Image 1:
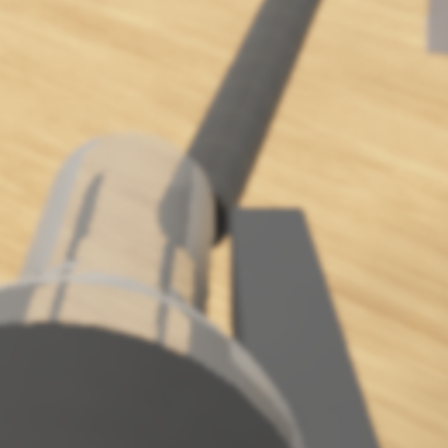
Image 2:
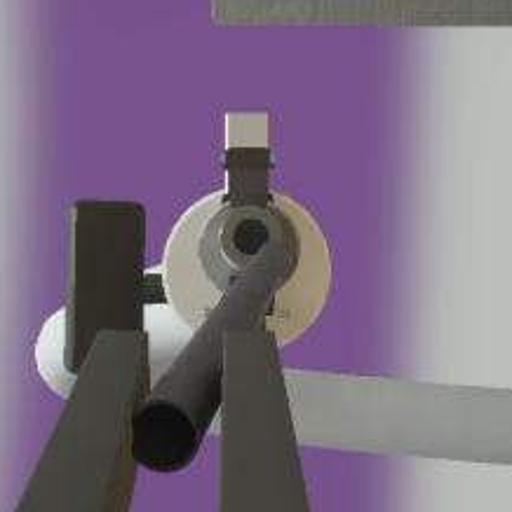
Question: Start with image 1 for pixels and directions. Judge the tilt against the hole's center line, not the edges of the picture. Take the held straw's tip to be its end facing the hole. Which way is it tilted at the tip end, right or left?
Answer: left
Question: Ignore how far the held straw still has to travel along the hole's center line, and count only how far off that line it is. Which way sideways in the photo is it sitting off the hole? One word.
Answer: right
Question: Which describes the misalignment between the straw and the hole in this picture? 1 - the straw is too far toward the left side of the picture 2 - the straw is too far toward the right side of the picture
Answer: 2
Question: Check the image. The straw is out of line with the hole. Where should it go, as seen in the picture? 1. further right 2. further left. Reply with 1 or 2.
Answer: 2
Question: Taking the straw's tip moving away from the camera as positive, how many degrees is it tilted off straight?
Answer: 8°
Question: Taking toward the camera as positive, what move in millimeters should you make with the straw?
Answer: 5 mm
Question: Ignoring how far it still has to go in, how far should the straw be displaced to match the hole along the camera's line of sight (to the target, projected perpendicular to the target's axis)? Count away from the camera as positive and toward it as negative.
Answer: -5 mm
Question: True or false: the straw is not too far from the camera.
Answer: False
